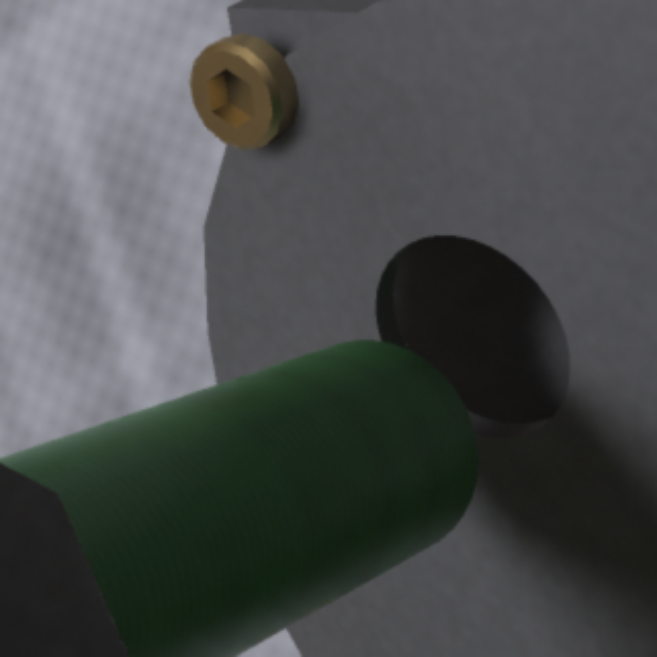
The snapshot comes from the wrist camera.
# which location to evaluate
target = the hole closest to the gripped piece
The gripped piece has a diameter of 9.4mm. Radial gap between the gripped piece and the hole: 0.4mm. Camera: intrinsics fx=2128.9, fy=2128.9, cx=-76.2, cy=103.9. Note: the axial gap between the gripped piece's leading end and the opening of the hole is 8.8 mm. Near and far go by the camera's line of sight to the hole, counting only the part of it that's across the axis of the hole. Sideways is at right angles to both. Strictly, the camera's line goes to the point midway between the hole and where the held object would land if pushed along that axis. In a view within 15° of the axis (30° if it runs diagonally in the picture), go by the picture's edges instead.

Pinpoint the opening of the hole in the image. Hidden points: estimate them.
(469, 337)
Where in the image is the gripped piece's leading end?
(382, 444)
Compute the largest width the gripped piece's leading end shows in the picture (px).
177
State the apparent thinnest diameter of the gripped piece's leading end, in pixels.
155
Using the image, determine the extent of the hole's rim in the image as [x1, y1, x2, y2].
[375, 235, 570, 437]
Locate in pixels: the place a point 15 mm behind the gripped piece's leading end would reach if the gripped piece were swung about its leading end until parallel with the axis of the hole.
(169, 609)
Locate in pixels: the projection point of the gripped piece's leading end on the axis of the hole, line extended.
(362, 417)
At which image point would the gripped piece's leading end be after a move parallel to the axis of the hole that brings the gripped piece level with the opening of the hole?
(488, 362)
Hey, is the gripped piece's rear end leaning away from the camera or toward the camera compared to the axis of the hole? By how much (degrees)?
19° toward
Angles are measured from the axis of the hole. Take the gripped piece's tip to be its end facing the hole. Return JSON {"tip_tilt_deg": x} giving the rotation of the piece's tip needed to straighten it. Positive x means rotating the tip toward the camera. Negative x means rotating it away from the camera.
{"tip_tilt_deg": 19}
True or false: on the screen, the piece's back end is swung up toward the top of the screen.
True
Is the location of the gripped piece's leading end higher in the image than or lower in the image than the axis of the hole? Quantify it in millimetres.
1.4 mm lower
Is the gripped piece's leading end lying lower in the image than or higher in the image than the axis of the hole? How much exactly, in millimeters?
1.4 mm lower
